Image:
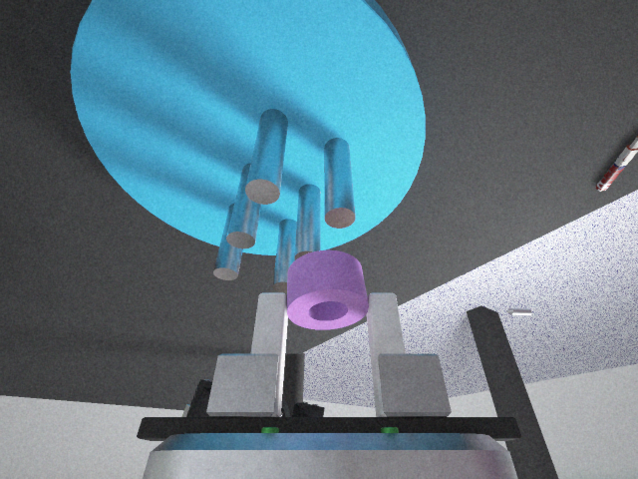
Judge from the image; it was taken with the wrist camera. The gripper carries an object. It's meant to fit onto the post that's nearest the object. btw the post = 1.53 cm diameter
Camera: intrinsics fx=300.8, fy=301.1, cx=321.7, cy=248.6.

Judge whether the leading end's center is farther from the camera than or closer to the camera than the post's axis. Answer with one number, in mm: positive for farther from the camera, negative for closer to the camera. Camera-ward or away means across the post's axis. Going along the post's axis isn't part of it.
5.9

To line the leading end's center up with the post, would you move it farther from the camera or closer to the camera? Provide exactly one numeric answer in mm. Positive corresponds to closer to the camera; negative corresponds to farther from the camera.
5.9

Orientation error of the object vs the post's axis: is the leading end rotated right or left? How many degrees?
4° left

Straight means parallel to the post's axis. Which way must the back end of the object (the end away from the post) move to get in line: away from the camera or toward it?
Away from the camera

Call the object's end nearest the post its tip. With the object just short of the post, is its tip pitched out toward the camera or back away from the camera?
Back away from the camera

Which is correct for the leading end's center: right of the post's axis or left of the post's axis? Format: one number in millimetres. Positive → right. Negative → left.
-7.8

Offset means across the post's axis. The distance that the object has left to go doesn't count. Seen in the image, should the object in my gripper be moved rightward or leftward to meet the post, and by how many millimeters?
Rightward, 7.8 mm
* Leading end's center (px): (324,273)
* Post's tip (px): (340,218)
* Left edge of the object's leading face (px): (287,276)
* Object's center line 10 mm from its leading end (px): (326,292)
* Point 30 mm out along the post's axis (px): (342,270)

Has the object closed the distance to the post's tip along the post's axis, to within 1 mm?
No
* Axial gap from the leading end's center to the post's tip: 27.9 mm
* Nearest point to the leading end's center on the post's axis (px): (342,266)
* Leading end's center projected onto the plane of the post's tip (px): (324,226)
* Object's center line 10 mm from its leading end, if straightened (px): (324,293)
